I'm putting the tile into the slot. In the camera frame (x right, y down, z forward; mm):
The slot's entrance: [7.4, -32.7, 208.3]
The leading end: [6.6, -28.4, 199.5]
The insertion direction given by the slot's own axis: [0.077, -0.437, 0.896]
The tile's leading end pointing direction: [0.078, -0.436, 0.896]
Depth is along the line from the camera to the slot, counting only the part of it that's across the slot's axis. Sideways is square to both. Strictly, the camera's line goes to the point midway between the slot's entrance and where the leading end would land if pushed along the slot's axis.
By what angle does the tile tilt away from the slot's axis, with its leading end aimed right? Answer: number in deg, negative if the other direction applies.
0

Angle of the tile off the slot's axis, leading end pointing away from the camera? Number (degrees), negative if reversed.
0

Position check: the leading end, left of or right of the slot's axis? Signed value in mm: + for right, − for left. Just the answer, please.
0.0
